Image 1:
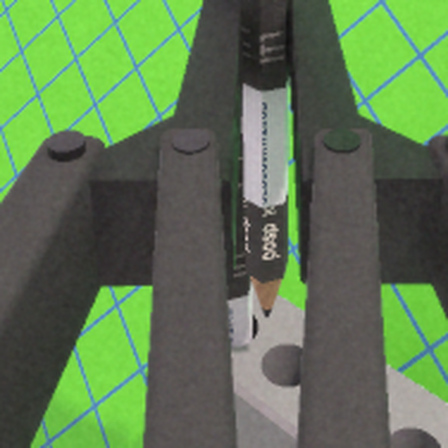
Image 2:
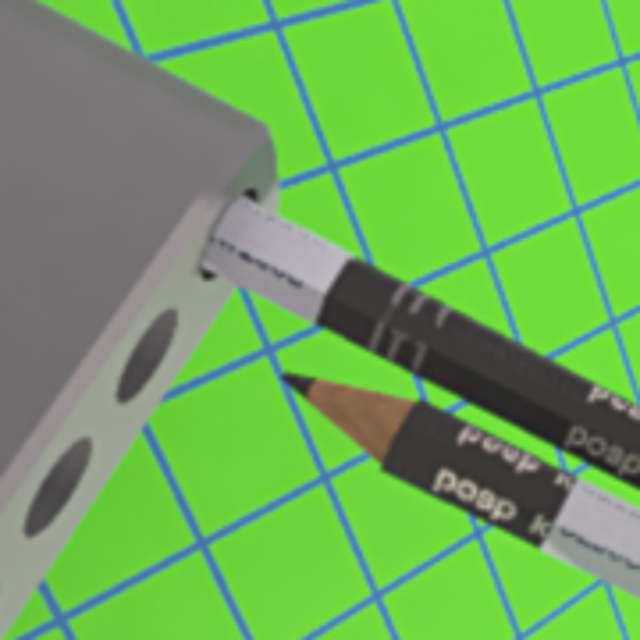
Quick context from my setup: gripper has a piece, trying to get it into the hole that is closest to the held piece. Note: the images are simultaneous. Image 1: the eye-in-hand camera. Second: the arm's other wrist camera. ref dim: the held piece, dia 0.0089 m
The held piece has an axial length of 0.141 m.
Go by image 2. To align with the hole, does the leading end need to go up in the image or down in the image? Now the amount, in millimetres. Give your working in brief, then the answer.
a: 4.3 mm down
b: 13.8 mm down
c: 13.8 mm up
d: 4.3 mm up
Leading end at (283, 375), hole at (148, 355)
Gap along the axis ≈ 12.2 mm
Pushed straight in, it lands at (167, 316)
Its miss has a component of 43.9 px up in the image
Scale that way ≈ 10.12 px/mm
Offset = 43.9 / 10.12 = 4.3 mm
So: a
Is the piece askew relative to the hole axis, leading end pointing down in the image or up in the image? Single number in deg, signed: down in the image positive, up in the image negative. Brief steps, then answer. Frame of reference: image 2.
Leading end at (283, 375)
30 mm back along its center line: (552, 509)
If it were straight, that would be at (552, 510)
The difference has a component of 1.2 px up in the image
At about 9.54 px/mm, that's 1.2 / 9.54 = 0.1 mm
Its rear end leans asin(0.1 / 30) = 0° that way
So: 0
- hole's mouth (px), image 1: (287, 365)
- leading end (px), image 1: (266, 316)
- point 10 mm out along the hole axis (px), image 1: (288, 328)
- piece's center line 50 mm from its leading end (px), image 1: (266, 106)
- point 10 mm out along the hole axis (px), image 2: (243, 403)
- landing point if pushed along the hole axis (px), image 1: (266, 361)
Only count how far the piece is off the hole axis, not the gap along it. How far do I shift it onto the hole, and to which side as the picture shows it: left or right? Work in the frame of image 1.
4.4 mm to the right
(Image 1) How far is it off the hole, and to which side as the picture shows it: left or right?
4.4 mm to the left
